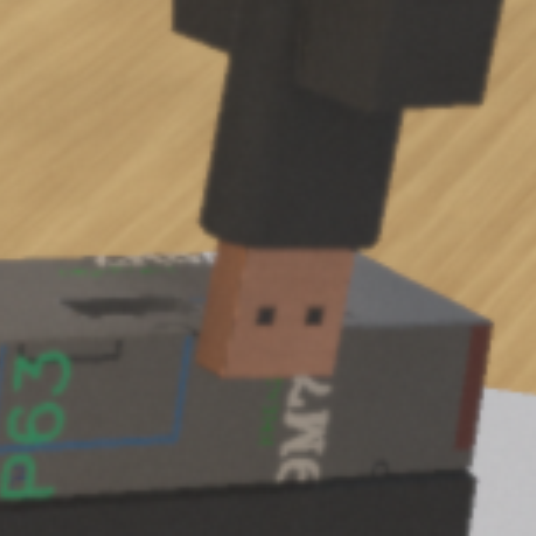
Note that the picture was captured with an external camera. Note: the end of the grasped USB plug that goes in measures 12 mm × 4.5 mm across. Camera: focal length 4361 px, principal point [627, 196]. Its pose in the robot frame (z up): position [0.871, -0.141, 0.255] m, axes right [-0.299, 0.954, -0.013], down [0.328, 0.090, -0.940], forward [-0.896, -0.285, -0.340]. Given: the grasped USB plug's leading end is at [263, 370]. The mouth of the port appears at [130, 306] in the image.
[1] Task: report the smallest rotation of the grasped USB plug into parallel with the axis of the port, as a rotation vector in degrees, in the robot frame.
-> [2, 2, 0]
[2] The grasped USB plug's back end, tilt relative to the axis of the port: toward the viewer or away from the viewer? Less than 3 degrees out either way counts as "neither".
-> neither
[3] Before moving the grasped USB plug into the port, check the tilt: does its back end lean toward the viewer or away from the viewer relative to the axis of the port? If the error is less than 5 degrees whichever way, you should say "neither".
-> neither
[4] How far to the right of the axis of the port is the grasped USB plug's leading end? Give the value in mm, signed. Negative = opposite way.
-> 12
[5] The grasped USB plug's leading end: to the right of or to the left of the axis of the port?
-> right
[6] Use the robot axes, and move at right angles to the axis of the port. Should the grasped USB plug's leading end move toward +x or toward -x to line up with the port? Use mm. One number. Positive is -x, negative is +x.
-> 12
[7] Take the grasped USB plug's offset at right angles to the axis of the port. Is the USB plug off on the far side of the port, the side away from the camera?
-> No
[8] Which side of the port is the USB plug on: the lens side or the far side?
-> the lens side
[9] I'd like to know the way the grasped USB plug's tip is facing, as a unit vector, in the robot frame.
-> [0.20, -0.16, -0.97]
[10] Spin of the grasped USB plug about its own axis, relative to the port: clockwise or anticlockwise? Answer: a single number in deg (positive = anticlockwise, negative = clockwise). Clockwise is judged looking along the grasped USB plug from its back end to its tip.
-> 4
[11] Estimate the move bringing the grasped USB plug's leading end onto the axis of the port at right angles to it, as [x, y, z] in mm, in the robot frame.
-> [-11.8, -17.6, 0.2]
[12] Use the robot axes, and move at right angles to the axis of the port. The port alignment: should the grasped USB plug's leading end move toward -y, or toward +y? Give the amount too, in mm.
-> 18 mm -y
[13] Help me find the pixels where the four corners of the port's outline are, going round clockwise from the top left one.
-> [54, 300], [176, 296], [205, 312], [83, 317]
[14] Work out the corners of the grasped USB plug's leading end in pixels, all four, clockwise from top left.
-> [193, 363], [303, 362], [333, 377], [222, 379]
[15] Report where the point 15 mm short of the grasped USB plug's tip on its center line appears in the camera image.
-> [294, 205]
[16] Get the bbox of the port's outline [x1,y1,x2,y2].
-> [54, 296, 205, 317]
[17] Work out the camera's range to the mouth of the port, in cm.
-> 39.9 cm
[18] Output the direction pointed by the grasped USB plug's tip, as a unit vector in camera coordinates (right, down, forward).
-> [-0.20, 0.96, 0.20]
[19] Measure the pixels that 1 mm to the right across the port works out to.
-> 11.1
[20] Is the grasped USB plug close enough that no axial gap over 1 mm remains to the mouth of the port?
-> yes
